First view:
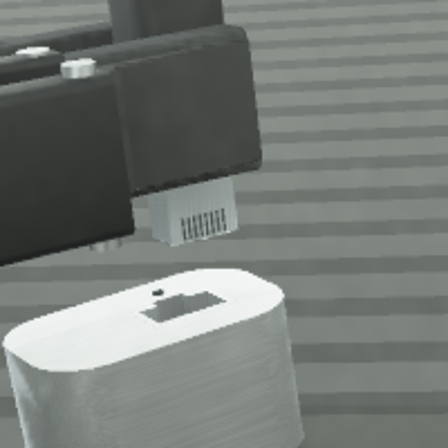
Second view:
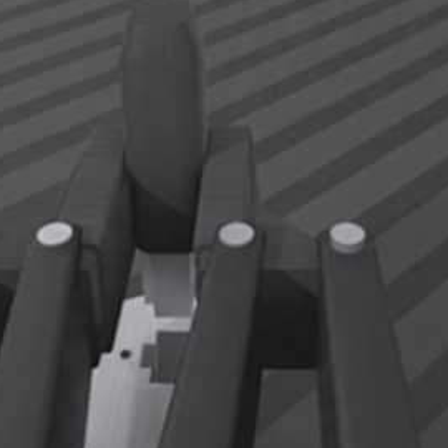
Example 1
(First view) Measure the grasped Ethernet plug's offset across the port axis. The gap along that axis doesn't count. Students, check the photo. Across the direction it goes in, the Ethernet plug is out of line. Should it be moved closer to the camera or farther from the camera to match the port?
Closer

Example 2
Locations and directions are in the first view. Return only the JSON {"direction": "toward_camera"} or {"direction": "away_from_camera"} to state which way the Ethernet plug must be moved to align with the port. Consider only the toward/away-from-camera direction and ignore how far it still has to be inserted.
{"direction": "toward_camera"}

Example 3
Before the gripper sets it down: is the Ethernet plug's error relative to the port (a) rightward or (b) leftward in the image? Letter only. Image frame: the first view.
a

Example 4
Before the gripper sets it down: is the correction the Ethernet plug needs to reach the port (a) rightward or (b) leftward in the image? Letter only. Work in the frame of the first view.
b

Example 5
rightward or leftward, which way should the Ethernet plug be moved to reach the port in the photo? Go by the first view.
leftward

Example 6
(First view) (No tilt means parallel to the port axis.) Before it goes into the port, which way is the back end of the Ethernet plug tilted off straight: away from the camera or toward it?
The back end is tilted 4° away from the camera.

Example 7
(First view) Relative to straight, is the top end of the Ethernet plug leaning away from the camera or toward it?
It leans 4 degrees away from the camera.

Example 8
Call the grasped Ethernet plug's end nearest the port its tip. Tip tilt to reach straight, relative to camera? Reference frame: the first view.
4° away from the camera.

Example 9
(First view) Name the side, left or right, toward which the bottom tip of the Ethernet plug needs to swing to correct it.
right
